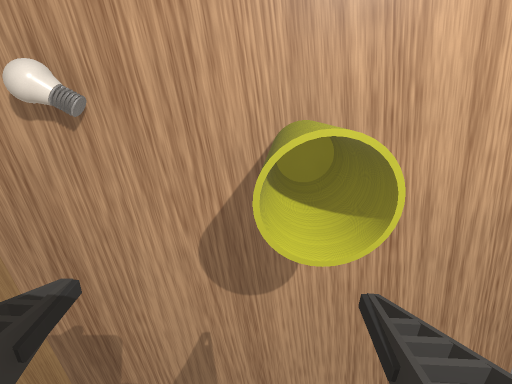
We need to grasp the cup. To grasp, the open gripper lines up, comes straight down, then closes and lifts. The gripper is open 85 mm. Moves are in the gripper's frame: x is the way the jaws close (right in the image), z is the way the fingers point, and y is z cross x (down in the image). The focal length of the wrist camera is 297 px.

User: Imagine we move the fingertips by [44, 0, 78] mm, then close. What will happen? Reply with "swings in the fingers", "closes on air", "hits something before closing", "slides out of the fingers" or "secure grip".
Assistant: secure grip

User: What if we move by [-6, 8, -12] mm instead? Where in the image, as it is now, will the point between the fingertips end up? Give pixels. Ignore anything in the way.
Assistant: [194, 344]

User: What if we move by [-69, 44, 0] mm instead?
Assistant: [32, 378]

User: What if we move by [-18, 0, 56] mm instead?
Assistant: [198, 209]

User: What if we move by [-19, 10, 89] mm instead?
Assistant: [208, 199]
